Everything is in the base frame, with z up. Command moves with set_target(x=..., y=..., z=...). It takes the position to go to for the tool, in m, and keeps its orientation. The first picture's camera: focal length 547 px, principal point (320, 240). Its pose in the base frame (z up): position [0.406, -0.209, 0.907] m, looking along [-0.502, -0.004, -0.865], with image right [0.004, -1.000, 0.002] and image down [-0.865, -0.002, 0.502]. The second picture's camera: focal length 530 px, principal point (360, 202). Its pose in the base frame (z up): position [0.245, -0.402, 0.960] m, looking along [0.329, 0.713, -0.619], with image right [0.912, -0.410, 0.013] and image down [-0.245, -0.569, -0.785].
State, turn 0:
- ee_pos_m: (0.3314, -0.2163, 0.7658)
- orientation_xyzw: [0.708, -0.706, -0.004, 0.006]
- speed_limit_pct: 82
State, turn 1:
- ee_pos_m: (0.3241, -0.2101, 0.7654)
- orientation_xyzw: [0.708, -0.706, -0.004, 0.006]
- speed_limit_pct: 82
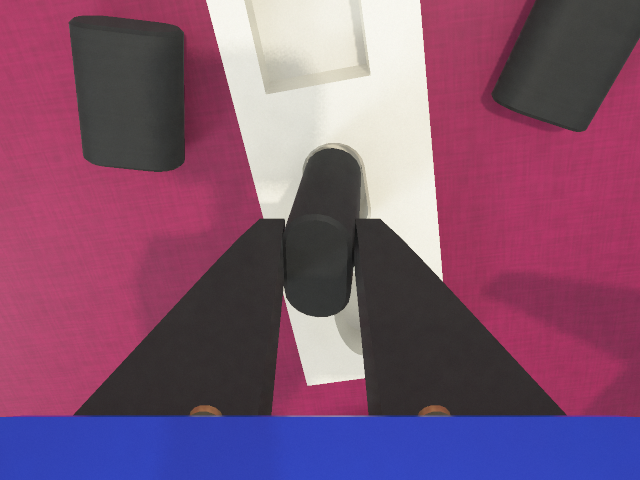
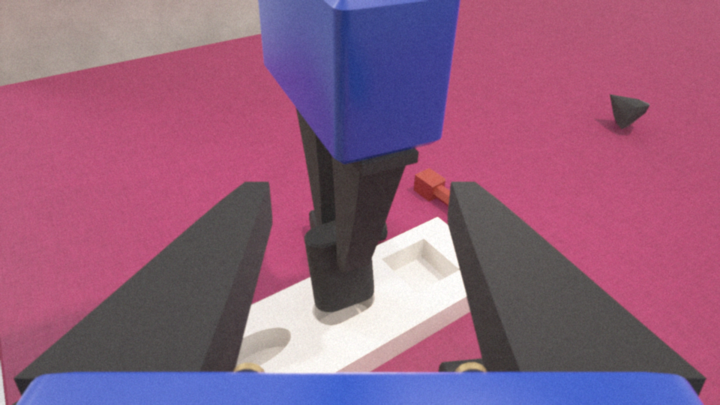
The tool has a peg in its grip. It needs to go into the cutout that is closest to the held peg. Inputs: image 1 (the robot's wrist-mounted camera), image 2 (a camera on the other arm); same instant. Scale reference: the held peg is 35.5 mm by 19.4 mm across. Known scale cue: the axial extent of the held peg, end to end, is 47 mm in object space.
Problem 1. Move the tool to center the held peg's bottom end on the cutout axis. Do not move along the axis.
set_target(x=0.3228, y=-0.2118, z=0.7654)
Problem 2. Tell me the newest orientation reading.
[0.708, -0.706, -0.004, 0.006]
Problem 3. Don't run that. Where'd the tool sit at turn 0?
(0.3314, -0.2163, 0.7658)
